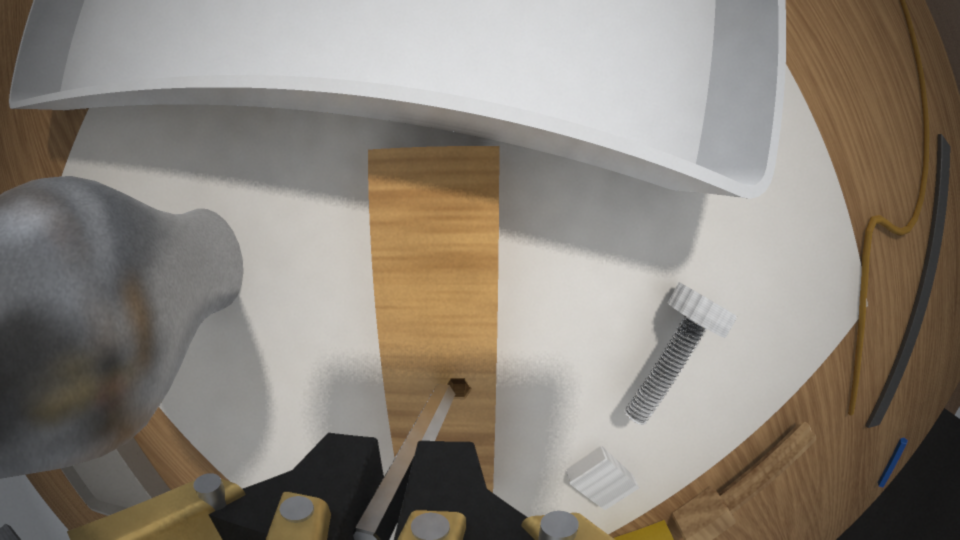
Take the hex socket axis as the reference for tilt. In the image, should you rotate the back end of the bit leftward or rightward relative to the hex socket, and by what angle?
Rightward, 9.0°

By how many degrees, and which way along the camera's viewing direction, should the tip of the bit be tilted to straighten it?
2.3° toward the camera

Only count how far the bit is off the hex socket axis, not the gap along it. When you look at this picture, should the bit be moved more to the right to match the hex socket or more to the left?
right

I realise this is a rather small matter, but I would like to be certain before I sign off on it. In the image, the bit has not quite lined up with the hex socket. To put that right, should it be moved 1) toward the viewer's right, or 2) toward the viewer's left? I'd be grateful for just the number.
1

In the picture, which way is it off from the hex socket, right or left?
left
